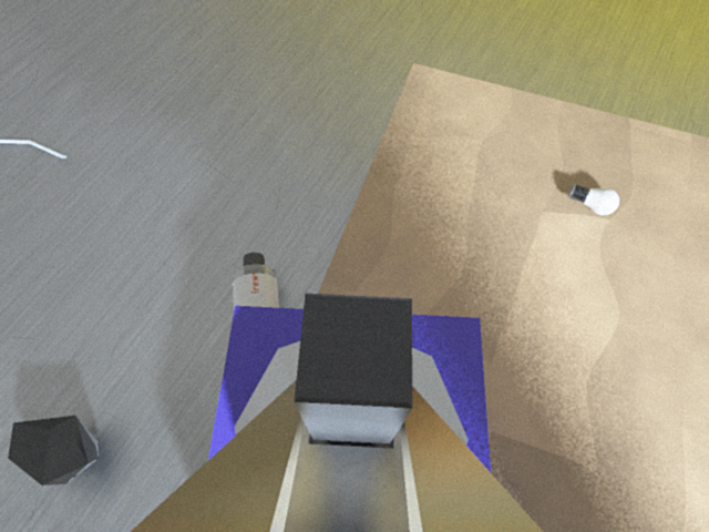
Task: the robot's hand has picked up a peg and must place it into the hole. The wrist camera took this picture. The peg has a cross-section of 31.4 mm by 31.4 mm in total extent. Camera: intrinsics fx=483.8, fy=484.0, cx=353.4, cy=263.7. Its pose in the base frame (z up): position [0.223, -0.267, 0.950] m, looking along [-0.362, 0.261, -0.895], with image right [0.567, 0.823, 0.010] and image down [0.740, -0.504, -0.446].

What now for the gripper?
It's lined up and straight, so guide it straight in.
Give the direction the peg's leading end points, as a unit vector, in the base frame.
[0.00, 0.00, -1.00]
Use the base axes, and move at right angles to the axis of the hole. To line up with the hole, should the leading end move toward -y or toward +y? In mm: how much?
0 mm
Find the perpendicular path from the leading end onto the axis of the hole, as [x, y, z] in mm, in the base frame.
[-0.2, 0.0, 0.0]
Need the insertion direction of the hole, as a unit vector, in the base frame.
[0.00, 0.00, -1.00]
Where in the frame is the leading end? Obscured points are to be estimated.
[353, 402]
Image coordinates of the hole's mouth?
[353, 402]
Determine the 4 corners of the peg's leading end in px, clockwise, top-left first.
[322, 367], [387, 370], [386, 440], [316, 436]
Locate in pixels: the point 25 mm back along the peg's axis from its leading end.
[353, 390]
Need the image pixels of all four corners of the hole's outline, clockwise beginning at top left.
[315, 359], [394, 364], [393, 448], [308, 444]
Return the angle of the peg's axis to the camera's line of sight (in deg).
11
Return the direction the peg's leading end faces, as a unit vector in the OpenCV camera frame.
[-0.01, 0.45, 0.89]
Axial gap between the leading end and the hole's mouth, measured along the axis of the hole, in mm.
Hard to tell from nearly end-on: roughly 0 to 14 mm. A look from the side would help.
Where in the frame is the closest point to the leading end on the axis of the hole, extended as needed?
[353, 402]
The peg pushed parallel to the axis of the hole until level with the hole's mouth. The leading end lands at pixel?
[353, 402]
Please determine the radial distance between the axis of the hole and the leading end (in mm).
0
